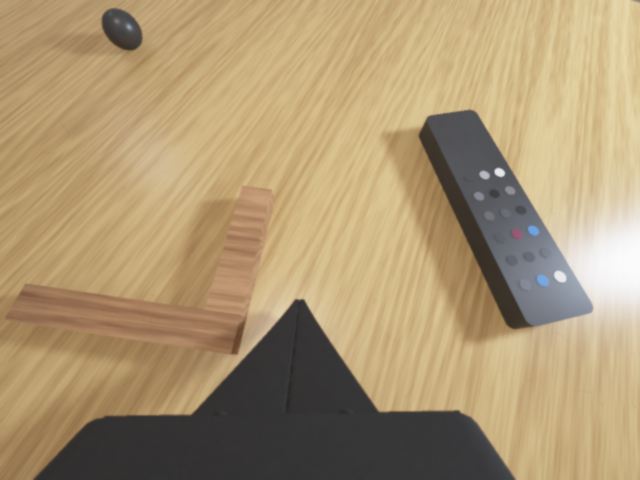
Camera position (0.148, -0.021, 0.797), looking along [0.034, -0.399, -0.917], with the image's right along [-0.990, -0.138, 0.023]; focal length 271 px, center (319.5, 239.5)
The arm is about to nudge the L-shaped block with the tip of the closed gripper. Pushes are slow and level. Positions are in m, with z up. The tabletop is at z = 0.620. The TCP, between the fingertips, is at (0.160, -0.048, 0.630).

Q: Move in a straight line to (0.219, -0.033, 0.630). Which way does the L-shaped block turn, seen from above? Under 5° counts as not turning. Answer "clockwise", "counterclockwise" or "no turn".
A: clockwise

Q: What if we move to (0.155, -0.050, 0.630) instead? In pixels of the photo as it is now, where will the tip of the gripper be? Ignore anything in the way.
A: (307, 304)

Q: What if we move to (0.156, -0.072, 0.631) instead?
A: (311, 269)

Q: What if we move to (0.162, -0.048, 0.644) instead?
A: (294, 300)

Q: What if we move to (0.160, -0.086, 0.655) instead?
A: (309, 231)

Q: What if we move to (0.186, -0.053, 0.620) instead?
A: (261, 295)
